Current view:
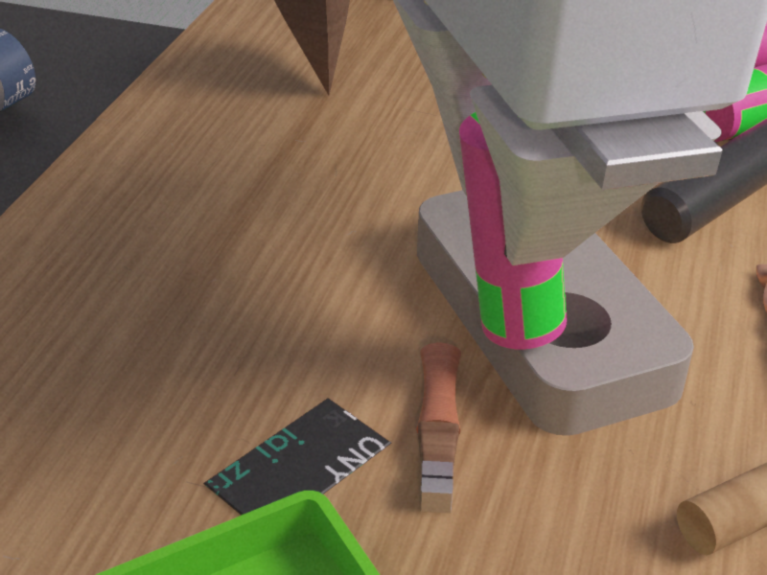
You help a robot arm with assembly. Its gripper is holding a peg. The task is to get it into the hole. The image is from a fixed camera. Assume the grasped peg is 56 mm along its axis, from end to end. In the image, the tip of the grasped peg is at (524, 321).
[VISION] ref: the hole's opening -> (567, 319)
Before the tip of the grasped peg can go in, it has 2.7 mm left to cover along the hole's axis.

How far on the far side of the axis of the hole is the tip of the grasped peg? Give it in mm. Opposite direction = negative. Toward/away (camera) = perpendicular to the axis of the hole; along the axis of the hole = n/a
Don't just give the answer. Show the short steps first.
Tip at (524, 321), hole at (567, 319)
Gap along the axis ≈ 2.7 mm
Pushed straight in, it lands at (523, 330)
Its miss has a component of 16.6 px toward the camera
Scale that way ≈ 2.53 px/mm
Offset = 16.6 / 2.53 = 6.6 mm
Final answer: -6.6

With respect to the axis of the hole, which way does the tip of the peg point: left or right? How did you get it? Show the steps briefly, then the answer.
Tip at (524, 321)
10 mm back along its center line: (521, 290)
If it were straight, that would be at (527, 290)
The difference has a component of 6.6 px left
At about 4.12 px/mm, that's 6.6 / 4.12 = 1.6 mm
Its back end leans asin(1.6 / 10) = 9° that way, so its tip points right
Final answer: Right
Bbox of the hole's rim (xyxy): [524, 292, 611, 348]
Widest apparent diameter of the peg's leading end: 85 px
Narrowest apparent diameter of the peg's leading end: 53 px
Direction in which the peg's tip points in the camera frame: [0.14, 0.79, 0.59]
